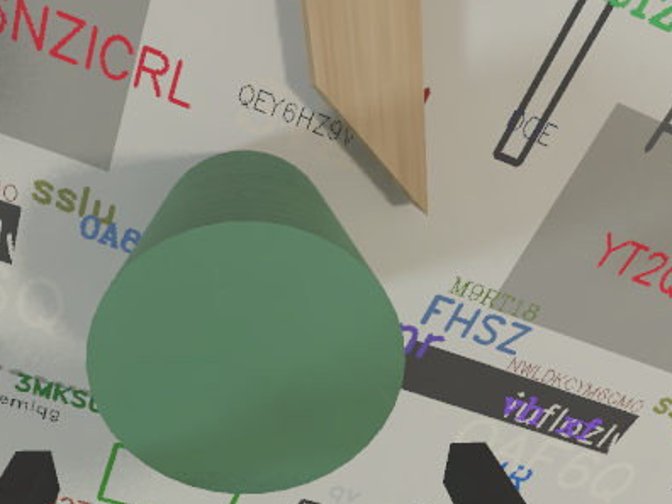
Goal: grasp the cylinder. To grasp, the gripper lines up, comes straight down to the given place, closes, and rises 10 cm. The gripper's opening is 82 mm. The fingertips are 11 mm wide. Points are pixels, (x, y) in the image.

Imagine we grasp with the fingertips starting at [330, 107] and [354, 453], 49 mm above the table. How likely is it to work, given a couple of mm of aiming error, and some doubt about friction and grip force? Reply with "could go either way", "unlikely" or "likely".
could go either way
